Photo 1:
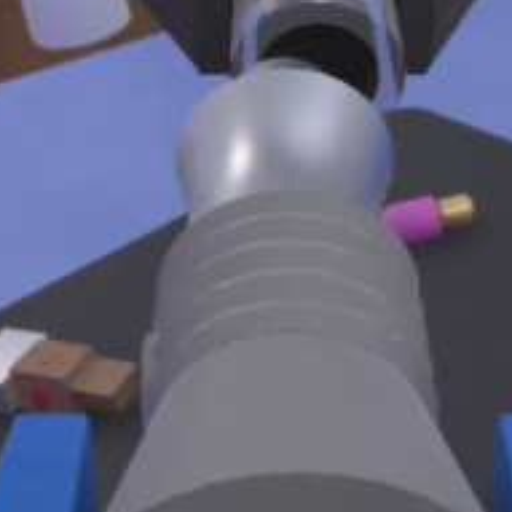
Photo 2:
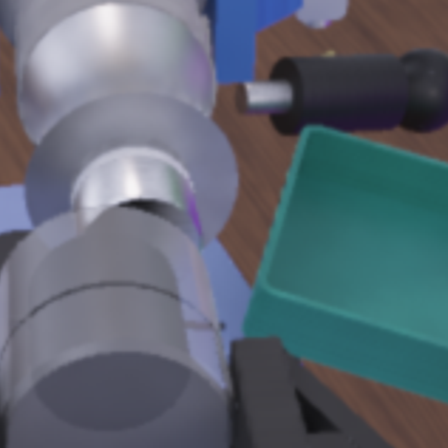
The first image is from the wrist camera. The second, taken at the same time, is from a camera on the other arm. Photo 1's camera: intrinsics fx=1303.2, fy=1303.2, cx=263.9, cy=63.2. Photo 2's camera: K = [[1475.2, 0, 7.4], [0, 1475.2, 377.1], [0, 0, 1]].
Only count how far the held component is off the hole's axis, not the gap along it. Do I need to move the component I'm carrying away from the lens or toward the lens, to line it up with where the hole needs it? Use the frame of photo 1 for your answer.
I need to move it away from the lens.
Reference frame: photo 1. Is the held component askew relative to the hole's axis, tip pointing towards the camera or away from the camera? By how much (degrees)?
0°
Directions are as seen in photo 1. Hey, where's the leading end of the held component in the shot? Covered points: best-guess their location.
[283, 104]
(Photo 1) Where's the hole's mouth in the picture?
[317, 78]
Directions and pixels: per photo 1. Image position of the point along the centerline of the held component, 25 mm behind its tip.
[286, 225]
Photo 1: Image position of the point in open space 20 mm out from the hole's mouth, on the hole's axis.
[324, 164]
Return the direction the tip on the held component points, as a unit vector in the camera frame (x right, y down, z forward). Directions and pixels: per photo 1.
[0.00, -0.49, 0.87]
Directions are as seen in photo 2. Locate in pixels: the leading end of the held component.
[139, 249]
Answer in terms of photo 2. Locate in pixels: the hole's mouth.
[102, 295]
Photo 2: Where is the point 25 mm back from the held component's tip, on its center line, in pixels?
[123, 139]
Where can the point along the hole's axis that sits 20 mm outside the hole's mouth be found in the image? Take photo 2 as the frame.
[92, 198]
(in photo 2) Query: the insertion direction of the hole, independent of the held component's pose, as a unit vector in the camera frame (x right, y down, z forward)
[0.01, 0.62, -0.79]
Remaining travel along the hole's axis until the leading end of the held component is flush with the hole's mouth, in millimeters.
7.6 mm
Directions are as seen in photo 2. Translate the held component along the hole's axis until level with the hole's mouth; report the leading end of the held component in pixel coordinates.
[145, 288]
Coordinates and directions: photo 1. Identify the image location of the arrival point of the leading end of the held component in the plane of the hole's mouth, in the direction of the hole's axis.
[282, 74]
